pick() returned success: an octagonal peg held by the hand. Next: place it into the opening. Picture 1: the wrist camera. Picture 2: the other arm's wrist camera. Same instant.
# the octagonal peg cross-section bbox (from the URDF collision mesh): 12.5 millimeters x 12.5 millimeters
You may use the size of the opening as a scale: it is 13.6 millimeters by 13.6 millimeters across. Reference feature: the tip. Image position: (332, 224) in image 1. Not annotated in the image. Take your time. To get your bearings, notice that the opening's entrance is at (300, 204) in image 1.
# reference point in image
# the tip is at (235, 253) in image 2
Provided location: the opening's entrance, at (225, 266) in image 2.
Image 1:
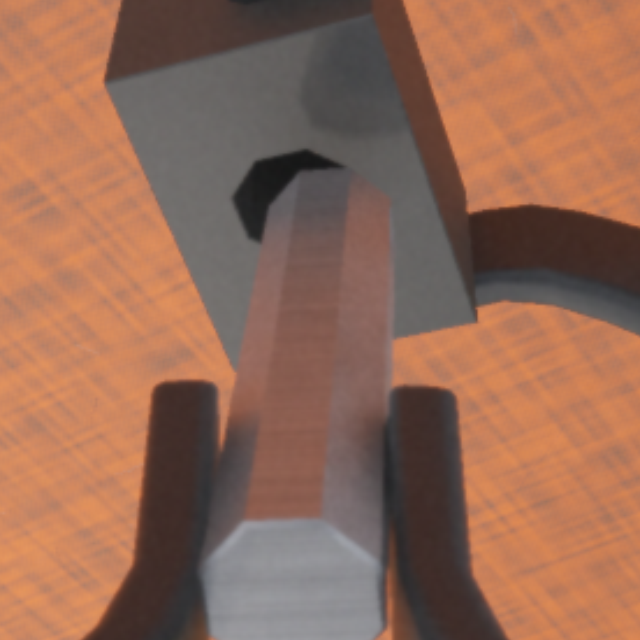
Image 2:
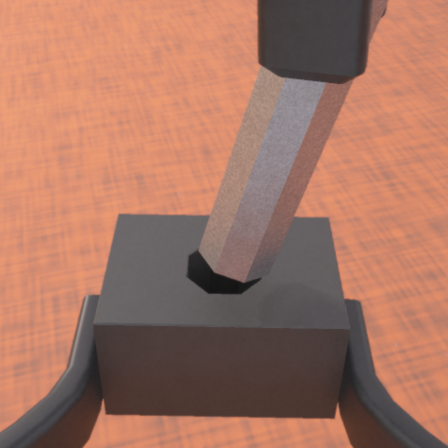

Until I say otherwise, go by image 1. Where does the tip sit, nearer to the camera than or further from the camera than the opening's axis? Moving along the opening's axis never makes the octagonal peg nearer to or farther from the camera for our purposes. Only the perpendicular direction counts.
nearer

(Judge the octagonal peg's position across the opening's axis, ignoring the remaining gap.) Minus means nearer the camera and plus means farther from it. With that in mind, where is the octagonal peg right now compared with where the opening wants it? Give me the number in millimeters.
-3.0 mm

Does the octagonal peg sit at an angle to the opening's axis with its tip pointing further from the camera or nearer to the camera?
further

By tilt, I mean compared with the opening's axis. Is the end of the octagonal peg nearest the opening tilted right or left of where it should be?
right

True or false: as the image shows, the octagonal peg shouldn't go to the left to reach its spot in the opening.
False

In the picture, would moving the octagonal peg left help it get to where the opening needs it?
Yes
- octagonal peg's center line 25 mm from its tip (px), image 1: (319, 341)
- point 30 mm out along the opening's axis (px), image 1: (291, 406)
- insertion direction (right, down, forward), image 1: [0.07, -0.54, 0.84]
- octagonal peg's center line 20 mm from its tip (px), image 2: (270, 163)
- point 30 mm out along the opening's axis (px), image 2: (227, 125)
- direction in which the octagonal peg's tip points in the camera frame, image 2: [-0.26, 0.78, 0.57]
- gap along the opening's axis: 6.9 mm
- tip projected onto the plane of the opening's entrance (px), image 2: (234, 283)
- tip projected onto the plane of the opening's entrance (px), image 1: (332, 183)

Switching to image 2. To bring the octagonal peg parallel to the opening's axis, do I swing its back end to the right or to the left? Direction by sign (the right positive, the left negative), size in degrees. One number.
-14.3

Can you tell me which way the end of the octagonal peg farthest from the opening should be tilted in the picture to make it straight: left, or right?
Left
